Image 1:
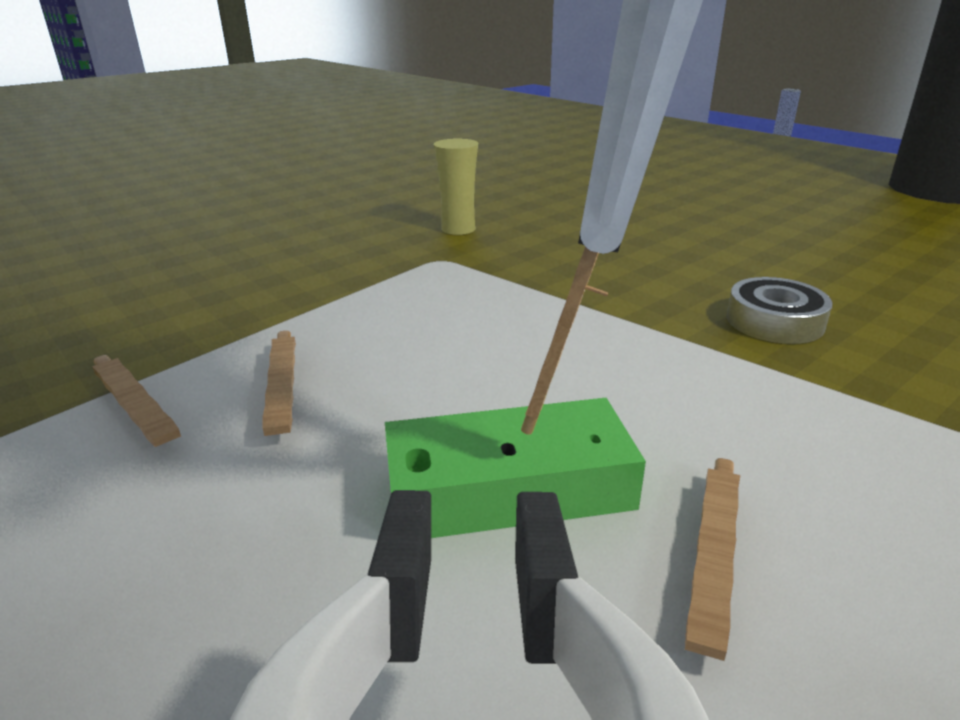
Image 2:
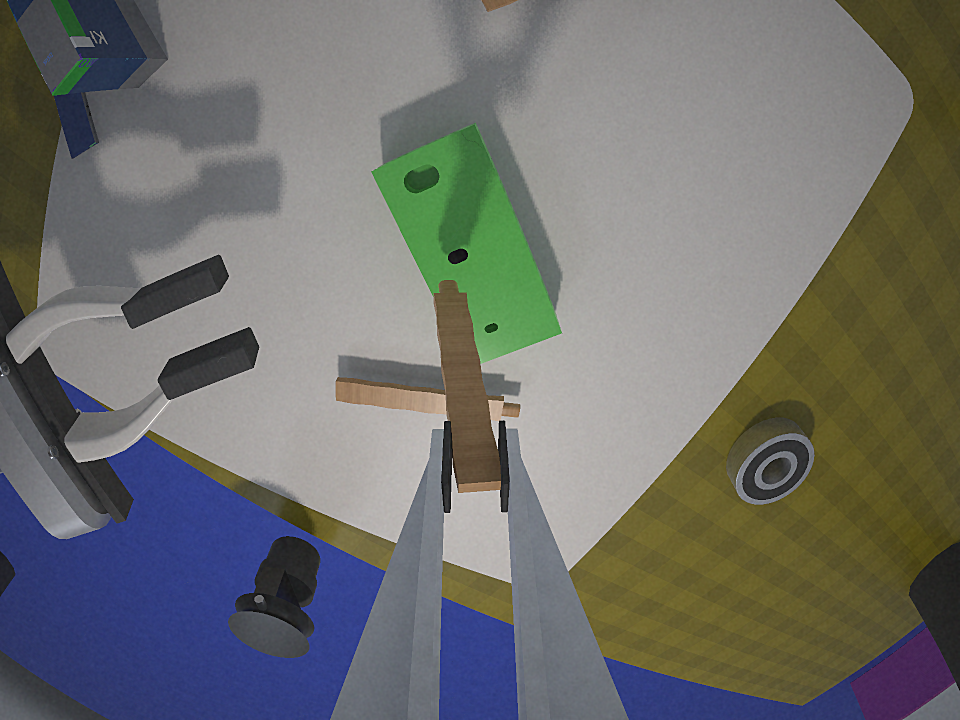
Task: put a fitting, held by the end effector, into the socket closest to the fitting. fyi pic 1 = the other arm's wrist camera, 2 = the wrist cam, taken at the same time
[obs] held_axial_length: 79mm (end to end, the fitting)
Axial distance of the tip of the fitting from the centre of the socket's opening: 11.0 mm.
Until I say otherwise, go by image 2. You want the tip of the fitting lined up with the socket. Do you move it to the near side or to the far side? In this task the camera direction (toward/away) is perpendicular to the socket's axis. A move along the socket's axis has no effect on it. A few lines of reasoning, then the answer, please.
Image 2: tip at [447, 284], socket at [457, 256]
Image 1: tip at [527, 429], socket at [508, 449]
Let g be the gap along the axis, d the offset away from image 2's camera, and s the offset to the right in image 2
s ≈ -1.6 mm
In image 2 it looks 9.7 mm out along the axis: 0.29 g + 0.96 d + 0.01 s = 9.7
In image 1 it looks 6.2 mm out along the axis: 0.79 g - 0.23 d + 0.57 s = 6.2
Solving: g = 11.0 mm, d = 6.8 mm
Answer: Near side
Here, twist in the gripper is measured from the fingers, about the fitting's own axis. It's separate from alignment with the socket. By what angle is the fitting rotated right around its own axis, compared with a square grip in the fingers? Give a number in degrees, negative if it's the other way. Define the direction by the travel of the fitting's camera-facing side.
+4
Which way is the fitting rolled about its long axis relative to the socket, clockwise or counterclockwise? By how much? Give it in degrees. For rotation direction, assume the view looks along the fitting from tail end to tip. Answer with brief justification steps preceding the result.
Across its tip, its midline runs from [438, 284] to [457, 284]
Matched to the socket, that would run from [439, 288] to [456, 280]
So it's rolled about 26° clockwise
Answer: Clockwise, 26°
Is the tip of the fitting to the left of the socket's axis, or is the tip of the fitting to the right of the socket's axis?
Left
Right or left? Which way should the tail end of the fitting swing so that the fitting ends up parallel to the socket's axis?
Left
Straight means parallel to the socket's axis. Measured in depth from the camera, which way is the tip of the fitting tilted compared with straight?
Toward the camera
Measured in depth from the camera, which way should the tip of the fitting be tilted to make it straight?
Away from the camera
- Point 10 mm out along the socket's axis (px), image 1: [508, 424]
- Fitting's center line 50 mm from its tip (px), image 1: [580, 283]
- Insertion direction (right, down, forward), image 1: [0.01, 0.86, 0.50]
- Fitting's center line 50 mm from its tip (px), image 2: [465, 394]
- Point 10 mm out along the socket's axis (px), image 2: [456, 265]
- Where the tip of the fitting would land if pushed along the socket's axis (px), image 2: [450, 274]
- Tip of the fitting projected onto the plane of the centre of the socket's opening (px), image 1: [526, 457]
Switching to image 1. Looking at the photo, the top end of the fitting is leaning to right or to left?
right
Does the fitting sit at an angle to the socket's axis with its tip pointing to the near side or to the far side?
Near side
